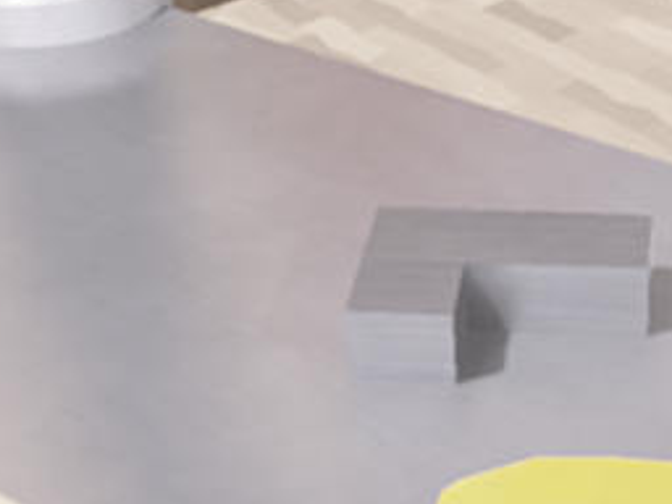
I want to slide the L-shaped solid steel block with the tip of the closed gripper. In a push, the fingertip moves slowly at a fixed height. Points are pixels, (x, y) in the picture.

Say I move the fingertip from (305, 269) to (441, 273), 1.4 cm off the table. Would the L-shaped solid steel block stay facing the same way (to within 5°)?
Yes.
